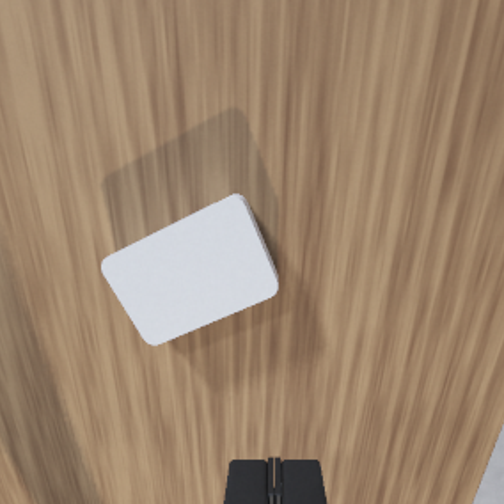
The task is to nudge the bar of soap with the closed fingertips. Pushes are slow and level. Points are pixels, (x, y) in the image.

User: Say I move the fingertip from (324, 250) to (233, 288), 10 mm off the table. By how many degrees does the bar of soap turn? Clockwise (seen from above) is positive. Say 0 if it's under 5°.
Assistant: 23
